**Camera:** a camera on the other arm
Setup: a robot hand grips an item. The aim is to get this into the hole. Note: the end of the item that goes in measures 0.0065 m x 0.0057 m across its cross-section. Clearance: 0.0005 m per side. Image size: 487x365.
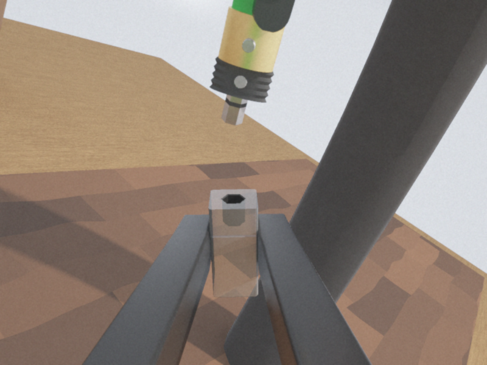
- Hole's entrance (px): [233, 198]
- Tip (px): [231, 121]
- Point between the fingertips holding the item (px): [262, 24]
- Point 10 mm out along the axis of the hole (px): [232, 170]
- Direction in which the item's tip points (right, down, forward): [-0.24, 0.85, 0.48]
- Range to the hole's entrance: 13.6 cm
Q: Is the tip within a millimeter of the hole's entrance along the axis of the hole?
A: No
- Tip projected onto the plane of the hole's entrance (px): [233, 199]
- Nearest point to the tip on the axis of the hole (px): [231, 120]
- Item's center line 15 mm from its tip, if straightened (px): [230, 70]
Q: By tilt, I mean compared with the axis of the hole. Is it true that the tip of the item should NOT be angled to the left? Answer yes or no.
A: yes
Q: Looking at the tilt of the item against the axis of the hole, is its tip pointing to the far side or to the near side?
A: Far side
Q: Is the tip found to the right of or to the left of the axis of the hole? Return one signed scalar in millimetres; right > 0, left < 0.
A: 0.0
